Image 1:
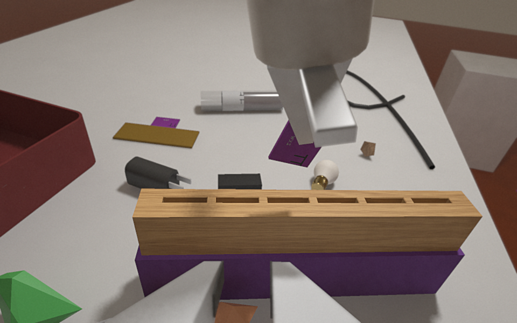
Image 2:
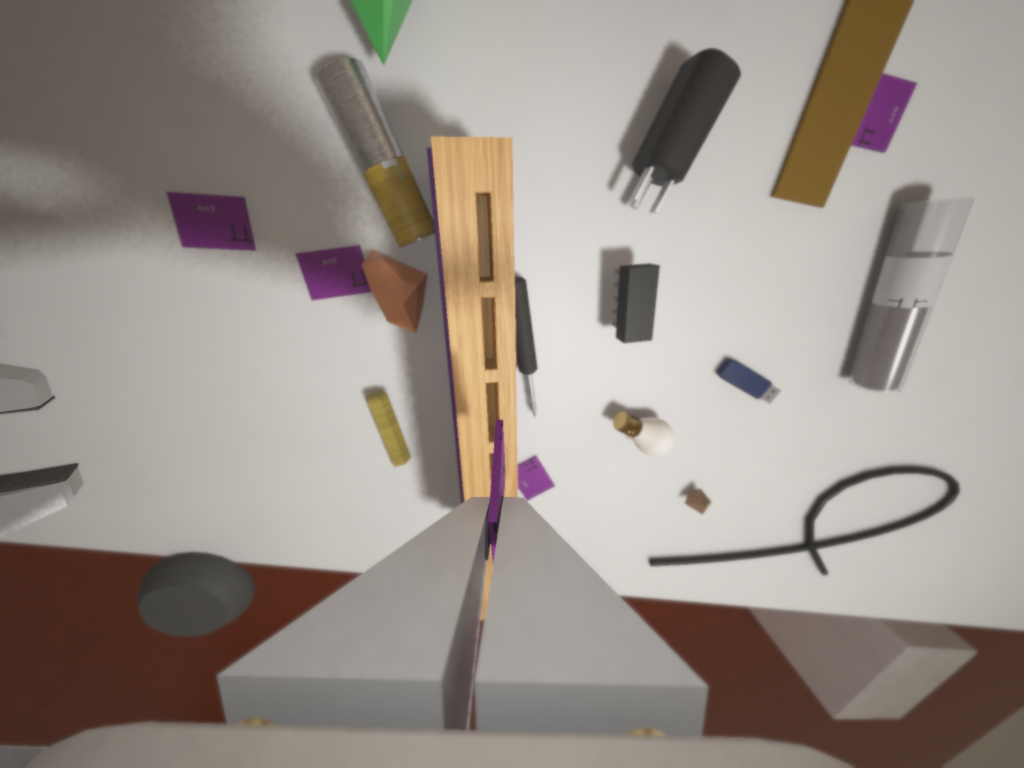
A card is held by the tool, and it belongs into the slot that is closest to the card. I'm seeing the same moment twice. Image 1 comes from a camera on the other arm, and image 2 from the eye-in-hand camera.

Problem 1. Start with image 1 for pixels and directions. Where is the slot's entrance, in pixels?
(288, 199)
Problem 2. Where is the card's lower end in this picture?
(287, 162)
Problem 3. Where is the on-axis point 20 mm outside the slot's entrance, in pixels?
(293, 175)
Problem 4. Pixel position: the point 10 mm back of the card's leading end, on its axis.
(295, 150)
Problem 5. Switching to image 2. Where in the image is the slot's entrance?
(493, 413)
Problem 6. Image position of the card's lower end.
(501, 446)
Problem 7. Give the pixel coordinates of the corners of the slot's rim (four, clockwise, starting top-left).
(485, 383), (497, 382), (499, 441), (488, 443)
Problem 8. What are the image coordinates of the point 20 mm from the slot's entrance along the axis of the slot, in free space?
(498, 441)
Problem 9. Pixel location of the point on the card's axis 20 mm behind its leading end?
(497, 503)
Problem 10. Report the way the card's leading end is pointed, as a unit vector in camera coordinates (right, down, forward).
[0.02, -0.63, 0.78]
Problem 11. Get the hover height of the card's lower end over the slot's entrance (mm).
30 mm
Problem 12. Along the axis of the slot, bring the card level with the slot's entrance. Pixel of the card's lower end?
(492, 404)
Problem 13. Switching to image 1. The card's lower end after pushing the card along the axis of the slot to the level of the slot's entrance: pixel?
(281, 200)
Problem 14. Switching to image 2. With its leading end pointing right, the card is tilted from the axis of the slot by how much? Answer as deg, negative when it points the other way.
11
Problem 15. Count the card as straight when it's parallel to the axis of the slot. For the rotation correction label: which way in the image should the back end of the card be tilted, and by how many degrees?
Right, 11°
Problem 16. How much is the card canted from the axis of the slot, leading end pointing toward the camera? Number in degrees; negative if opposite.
14
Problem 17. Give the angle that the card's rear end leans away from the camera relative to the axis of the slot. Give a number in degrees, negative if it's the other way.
14
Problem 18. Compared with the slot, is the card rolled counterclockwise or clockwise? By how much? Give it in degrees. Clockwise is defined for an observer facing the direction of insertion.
counterclockwise, 1°
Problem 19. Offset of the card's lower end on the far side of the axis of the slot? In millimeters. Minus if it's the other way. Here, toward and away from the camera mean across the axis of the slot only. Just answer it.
-4
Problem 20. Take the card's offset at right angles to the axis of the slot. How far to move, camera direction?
4 mm away from the camera.
